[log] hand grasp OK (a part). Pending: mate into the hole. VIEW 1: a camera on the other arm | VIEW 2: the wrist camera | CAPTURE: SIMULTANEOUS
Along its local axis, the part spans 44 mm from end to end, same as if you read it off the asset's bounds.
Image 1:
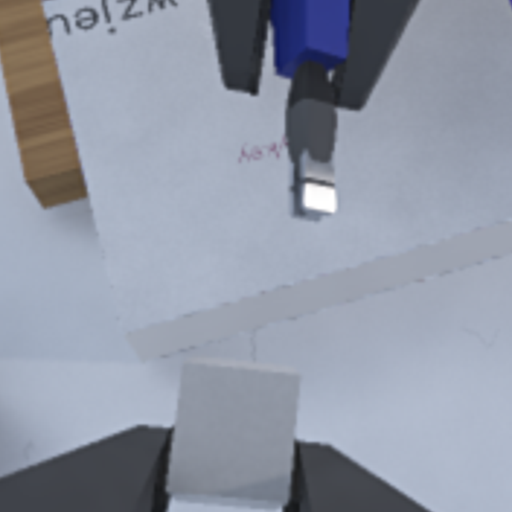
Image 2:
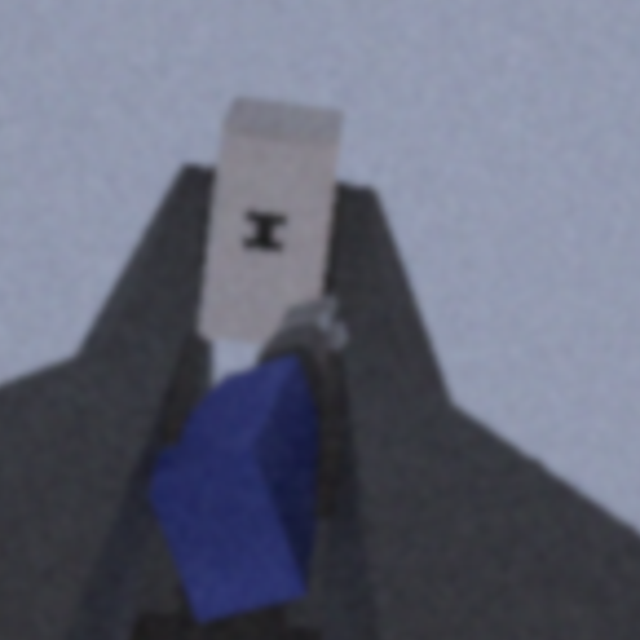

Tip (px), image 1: (311, 215)
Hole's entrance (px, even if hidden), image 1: (237, 380)
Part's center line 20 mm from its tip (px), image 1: (310, 85)
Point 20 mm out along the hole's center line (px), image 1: (254, 238)
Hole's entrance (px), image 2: (264, 231)
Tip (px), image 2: (318, 318)
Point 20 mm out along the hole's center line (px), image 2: (248, 290)
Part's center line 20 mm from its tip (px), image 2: (283, 399)
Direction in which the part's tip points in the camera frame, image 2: [0.06, -0.25, 0.97]
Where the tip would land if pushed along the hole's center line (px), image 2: (328, 243)
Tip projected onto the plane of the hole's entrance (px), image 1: (294, 385)
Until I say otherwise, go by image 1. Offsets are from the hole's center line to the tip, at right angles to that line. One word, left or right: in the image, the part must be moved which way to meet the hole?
left
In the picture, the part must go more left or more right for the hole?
More left
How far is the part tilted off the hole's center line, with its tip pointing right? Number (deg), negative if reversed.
6
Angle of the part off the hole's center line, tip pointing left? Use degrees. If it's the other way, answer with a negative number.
-6
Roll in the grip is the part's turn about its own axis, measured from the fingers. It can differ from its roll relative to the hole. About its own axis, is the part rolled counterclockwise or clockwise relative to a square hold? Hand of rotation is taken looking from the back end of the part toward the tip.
Counterclockwise
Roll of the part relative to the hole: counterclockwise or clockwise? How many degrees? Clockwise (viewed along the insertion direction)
Hard to tell from this view: somewhere between 1° counterclockwise and 29° counterclockwise. I'd look again from closer, or from another side.
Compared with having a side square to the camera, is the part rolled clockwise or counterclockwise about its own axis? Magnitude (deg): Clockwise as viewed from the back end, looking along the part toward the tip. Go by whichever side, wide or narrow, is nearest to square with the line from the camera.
Can't tell exactly from this view: somewhere between 19° counterclockwise and 61° counterclockwise. A closer look or another angle would help.
